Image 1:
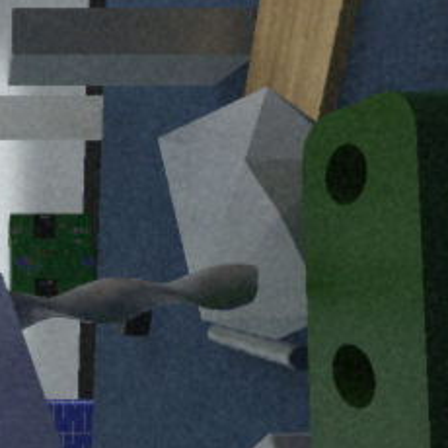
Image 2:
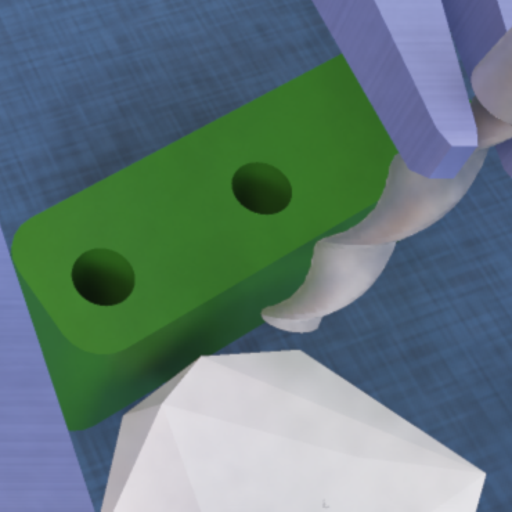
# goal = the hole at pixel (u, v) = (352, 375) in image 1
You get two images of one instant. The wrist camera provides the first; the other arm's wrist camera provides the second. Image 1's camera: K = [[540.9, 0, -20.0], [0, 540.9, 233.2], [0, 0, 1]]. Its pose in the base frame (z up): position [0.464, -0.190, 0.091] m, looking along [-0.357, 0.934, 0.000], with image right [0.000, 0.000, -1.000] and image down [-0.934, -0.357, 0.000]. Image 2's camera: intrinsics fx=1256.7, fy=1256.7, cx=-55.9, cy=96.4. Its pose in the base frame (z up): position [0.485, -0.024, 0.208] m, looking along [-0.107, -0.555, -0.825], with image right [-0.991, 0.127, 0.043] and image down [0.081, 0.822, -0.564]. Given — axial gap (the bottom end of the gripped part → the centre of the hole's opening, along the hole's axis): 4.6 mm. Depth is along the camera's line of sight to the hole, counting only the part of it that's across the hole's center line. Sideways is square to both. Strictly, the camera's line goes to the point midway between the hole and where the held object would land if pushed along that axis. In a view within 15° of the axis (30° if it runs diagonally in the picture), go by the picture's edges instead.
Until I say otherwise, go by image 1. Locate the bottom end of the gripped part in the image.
[252, 283]
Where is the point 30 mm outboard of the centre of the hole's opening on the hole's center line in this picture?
[161, 375]
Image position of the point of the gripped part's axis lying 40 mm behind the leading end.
[50, 307]
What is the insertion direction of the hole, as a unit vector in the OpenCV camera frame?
[1.00, 0.00, 0.00]
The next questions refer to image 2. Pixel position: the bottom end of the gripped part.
[289, 318]
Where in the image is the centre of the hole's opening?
[261, 188]
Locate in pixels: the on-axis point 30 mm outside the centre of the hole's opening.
[314, 82]
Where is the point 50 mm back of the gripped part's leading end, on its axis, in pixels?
[463, 140]
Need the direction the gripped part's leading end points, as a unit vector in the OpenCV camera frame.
[-0.18, 0.56, 0.81]
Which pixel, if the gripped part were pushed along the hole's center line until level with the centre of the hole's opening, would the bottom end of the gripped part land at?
[281, 331]
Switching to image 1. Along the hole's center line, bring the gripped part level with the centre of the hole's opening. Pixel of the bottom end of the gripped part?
[276, 283]
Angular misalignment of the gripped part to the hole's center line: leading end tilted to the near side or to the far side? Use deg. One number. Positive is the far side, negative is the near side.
-5
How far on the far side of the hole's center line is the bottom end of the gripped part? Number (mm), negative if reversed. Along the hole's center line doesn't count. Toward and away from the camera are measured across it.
19.5
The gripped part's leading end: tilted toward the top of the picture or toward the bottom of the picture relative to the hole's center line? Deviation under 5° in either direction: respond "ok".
Up
